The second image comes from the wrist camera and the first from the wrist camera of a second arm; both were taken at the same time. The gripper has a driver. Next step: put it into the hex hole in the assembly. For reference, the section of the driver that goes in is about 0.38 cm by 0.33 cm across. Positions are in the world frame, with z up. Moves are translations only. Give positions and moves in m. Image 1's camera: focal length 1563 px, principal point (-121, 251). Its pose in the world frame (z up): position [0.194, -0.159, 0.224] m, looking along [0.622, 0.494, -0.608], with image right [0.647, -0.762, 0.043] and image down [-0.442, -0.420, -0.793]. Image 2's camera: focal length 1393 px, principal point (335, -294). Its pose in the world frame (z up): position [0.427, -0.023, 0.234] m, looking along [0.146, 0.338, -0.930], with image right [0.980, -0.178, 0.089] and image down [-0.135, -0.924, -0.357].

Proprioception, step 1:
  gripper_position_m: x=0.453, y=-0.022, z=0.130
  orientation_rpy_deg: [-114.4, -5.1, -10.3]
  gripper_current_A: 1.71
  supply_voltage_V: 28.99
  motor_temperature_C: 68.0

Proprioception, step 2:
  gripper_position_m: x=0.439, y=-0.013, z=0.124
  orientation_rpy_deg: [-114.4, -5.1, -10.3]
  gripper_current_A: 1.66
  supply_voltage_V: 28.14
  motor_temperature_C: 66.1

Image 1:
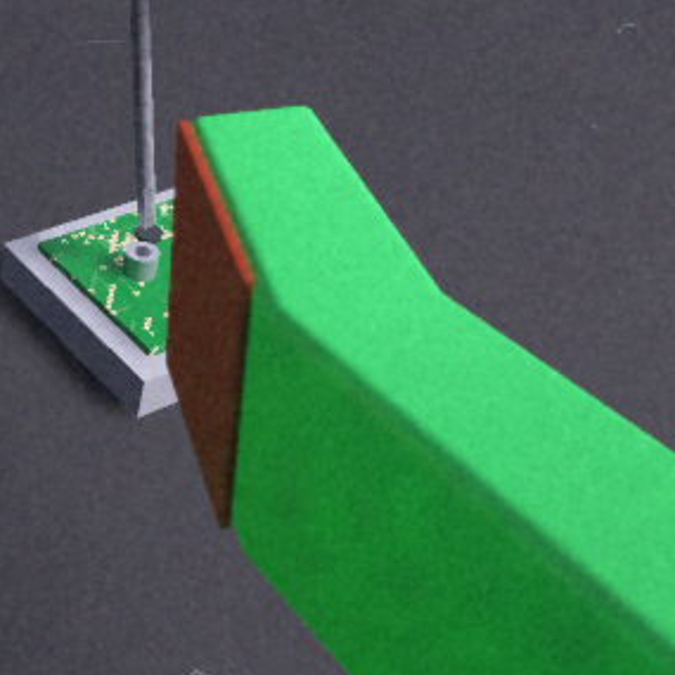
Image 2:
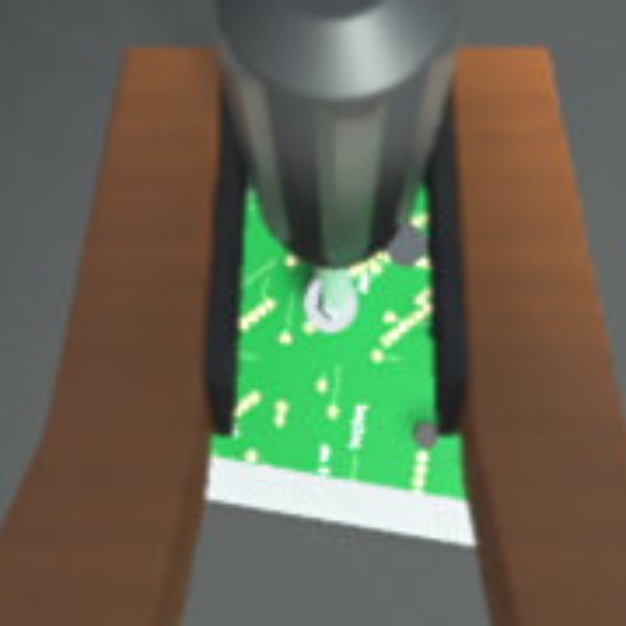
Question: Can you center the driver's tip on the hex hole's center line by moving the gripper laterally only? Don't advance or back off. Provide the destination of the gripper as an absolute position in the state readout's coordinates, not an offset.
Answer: x=0.439, y=-0.013, z=0.124
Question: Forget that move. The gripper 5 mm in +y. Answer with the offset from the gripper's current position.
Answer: x=0.000, y=0.005, z=0.000
